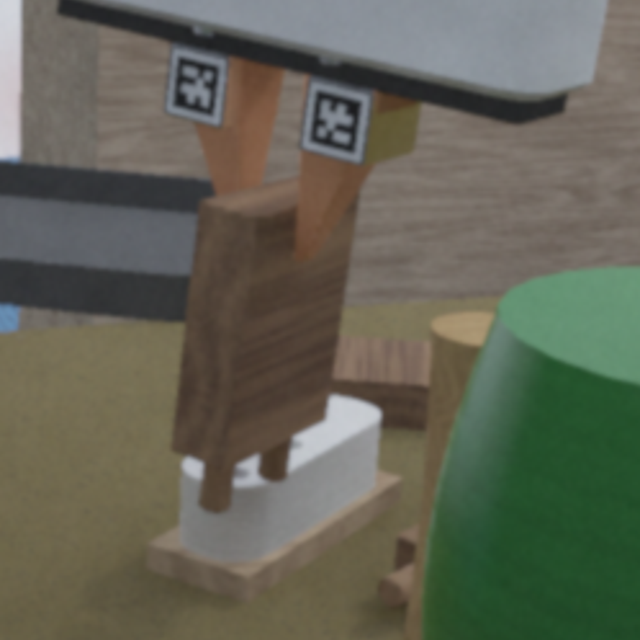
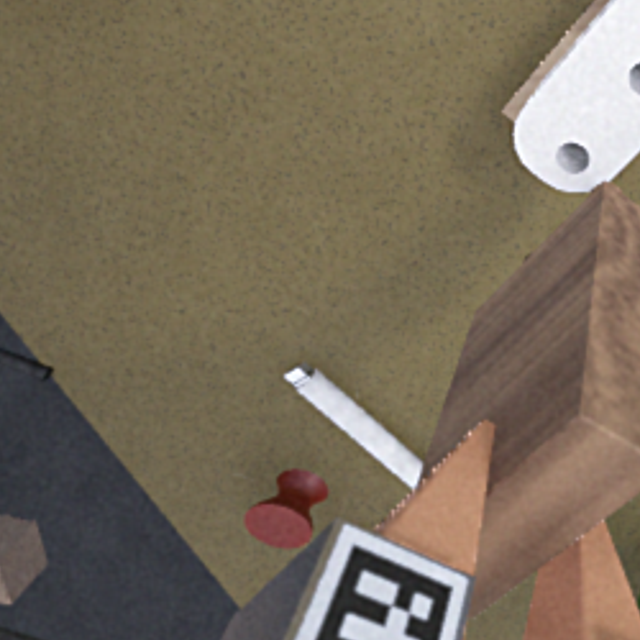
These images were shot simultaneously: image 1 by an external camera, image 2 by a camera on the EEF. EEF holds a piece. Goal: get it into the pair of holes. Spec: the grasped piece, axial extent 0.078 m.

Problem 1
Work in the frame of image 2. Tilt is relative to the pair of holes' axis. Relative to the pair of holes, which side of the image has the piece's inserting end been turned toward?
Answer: Left
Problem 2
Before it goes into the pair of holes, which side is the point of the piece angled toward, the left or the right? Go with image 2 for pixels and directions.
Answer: It's angled toward the left.
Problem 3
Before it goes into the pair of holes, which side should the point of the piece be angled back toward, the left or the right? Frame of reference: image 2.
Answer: It should be angled back toward the right.
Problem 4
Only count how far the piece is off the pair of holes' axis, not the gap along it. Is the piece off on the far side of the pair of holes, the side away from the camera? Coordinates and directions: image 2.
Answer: Yes
